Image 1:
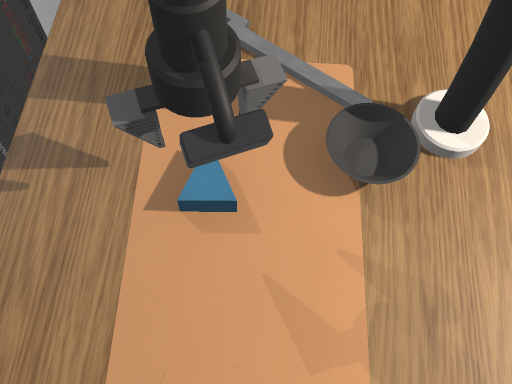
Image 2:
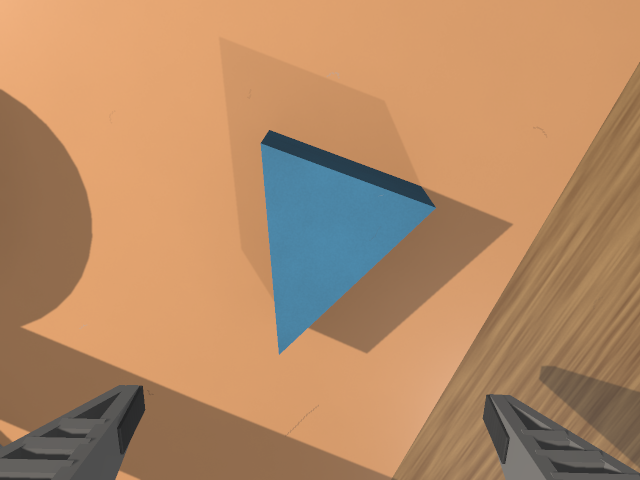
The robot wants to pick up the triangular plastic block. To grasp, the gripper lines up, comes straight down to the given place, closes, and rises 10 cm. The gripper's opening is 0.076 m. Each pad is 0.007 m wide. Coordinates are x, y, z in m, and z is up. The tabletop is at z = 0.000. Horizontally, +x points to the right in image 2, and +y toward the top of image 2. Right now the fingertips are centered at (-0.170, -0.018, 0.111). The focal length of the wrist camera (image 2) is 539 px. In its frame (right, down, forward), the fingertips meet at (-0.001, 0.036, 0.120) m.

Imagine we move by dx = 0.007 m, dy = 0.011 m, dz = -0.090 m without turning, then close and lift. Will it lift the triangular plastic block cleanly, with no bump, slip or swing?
Yes

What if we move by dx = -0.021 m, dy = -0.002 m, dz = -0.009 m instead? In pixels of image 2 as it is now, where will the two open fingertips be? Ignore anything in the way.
(69, 380) and (386, 388)

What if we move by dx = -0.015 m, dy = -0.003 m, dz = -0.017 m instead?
(108, 366) and (405, 374)

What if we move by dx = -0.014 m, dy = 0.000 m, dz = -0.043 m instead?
(143, 308) and (398, 315)

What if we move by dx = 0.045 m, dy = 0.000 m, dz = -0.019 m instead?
(342, 353) and (639, 361)

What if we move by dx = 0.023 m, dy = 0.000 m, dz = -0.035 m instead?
(263, 321) and (530, 328)

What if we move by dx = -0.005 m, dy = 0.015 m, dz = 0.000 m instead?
(112, 338) and (467, 347)
